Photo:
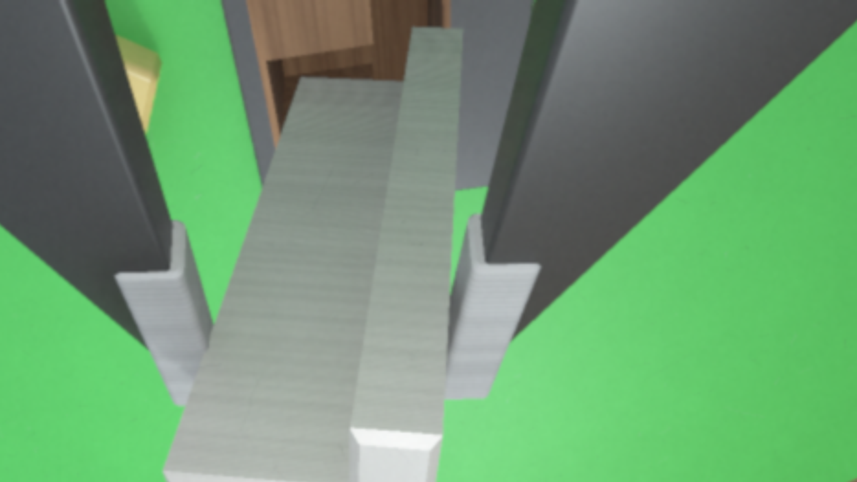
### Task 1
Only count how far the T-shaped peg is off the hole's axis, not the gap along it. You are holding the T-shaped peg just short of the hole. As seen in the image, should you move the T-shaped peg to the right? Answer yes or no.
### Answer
No

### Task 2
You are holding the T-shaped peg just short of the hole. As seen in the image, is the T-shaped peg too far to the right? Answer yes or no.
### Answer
Yes

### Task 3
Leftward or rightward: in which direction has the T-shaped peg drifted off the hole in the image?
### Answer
Rightward

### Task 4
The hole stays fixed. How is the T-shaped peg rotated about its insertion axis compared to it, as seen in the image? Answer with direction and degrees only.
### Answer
clockwise 6.8 degrees

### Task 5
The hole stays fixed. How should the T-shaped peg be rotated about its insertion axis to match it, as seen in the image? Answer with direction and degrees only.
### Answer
counterclockwise 6.8 degrees

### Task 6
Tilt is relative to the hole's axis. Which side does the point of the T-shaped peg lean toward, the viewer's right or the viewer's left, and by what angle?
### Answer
The viewer's right, 8.2°

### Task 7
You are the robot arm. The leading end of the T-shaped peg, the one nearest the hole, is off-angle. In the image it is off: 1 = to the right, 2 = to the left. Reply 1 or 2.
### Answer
1

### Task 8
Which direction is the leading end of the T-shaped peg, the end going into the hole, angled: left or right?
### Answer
right

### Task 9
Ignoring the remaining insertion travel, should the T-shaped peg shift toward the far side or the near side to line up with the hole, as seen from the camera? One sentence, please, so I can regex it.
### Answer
It should shift toward the near side.

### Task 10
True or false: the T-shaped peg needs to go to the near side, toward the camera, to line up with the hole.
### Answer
True

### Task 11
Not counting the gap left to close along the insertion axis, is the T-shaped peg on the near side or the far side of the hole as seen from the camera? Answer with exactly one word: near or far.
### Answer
far
